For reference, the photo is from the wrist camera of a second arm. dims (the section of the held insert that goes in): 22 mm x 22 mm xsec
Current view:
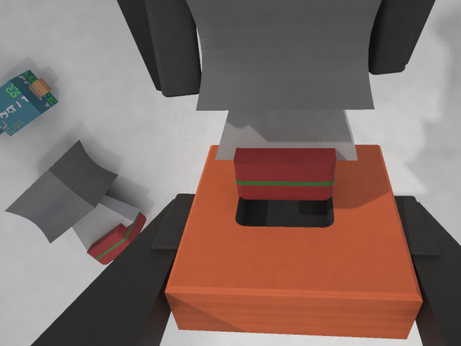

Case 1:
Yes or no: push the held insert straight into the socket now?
Yes. It's lined up and straight, so guide it straight in.
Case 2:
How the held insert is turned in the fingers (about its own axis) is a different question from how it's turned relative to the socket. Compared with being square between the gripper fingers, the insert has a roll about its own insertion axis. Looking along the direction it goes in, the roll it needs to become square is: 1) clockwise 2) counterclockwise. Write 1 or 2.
2
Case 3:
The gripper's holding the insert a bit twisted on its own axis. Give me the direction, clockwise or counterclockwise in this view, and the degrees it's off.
Clockwise, 18°
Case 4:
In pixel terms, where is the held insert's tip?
(285,172)
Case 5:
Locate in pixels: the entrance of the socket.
(285,194)
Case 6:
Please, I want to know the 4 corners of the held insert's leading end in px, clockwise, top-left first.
(248,149), (326,149), (330,200), (239,199)
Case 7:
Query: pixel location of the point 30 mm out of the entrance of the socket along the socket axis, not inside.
(284,83)
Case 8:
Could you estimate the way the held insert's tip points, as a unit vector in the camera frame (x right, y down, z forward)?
[0.05, 0.72, 0.70]
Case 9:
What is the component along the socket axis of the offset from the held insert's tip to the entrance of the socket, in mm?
7.1 mm
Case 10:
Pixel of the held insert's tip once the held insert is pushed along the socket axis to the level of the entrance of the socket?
(285,194)
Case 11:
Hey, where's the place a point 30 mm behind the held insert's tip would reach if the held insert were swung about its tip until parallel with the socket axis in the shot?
(285,47)
